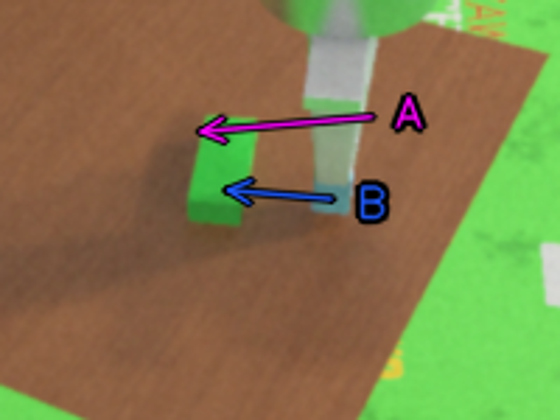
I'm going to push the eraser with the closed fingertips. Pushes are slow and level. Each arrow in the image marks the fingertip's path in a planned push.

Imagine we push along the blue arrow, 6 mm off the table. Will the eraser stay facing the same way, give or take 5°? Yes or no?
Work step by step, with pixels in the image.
The push goes from (331, 199) to (228, 190).
In the image, it goes mostly left.
The center of mass is at (223, 169).
The push's line passes below the center of mass.
Pushing left, below the center of mass, turns it clockwise.
Answer: No
